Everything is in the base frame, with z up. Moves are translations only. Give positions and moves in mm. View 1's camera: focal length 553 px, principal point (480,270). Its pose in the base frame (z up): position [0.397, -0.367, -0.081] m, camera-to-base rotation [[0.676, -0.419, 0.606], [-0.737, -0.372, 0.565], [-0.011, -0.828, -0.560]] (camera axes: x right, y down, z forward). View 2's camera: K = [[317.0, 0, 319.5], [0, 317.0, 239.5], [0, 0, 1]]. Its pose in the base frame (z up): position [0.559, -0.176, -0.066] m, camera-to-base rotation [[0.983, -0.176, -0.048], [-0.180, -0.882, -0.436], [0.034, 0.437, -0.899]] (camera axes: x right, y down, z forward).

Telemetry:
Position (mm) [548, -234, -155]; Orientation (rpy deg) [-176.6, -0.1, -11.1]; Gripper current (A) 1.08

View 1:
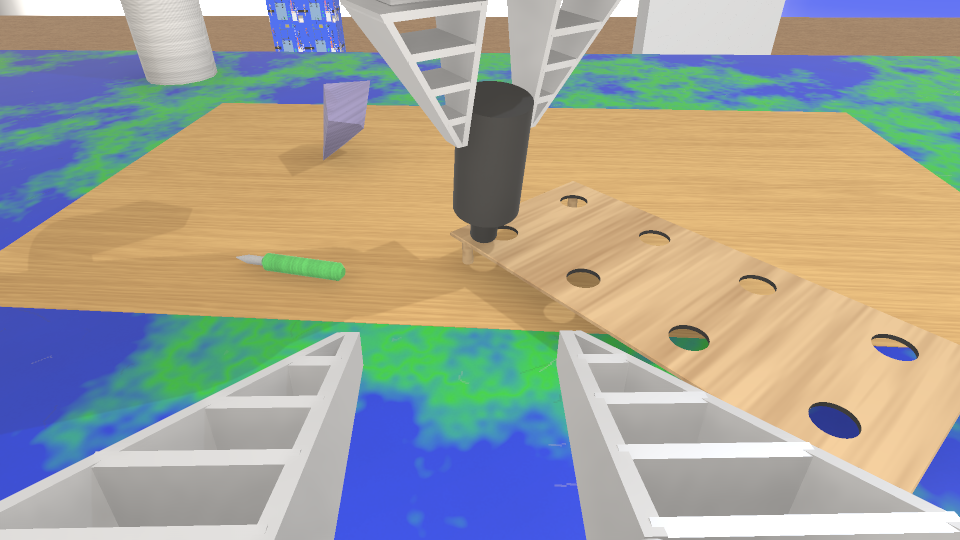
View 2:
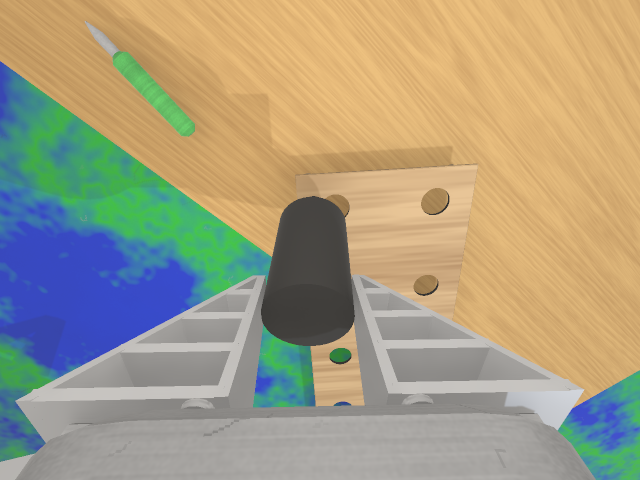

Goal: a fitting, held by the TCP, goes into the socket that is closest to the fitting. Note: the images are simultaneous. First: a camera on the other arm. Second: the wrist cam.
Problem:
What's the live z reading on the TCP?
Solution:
-155 mm

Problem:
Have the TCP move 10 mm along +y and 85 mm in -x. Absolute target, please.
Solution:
[463, -224, -155]

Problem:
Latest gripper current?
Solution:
1.08 A
